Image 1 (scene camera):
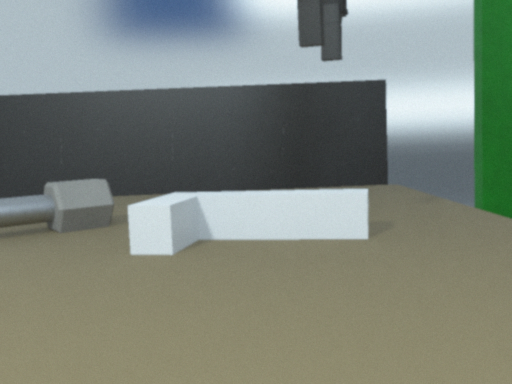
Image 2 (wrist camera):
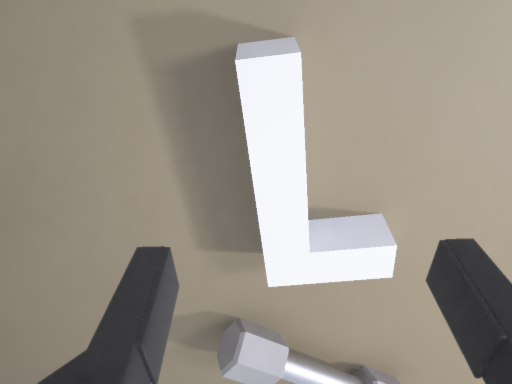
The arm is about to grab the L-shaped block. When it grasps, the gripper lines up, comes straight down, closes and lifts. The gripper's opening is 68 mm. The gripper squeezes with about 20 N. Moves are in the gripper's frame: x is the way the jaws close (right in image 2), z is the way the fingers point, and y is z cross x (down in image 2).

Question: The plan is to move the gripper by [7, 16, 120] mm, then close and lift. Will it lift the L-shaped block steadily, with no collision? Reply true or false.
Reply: true

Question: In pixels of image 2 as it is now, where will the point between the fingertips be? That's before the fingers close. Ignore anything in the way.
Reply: [291, 128]
